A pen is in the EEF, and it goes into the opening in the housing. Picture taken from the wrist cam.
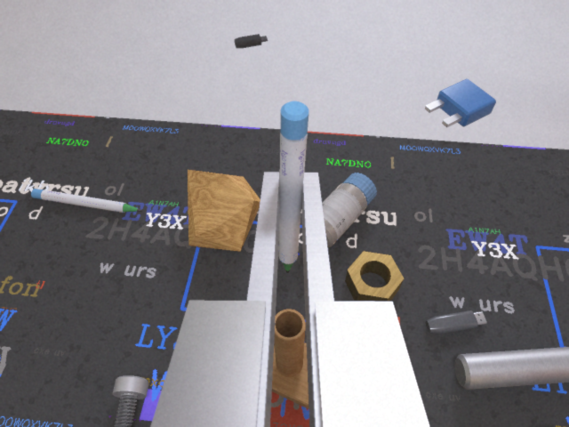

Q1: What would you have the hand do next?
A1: Move the pen 7 mm closer to the camera. Then push it straight in.
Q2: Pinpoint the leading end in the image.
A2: x=287, y=272
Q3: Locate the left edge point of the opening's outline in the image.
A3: x=275, y=324
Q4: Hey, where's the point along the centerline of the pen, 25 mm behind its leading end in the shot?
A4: x=288, y=241
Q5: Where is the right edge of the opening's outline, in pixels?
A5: x=302, y=324
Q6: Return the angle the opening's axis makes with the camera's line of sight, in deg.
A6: 22
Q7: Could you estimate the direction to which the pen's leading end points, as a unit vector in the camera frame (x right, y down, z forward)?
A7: [-0.02, 0.58, 0.81]
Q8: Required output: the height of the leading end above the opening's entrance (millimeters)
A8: 40
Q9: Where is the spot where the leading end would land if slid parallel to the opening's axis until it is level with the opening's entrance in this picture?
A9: x=288, y=310
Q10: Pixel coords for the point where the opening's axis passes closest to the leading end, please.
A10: x=288, y=287
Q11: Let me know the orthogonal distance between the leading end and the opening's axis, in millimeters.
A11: 7
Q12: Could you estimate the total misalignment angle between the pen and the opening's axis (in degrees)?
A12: 2
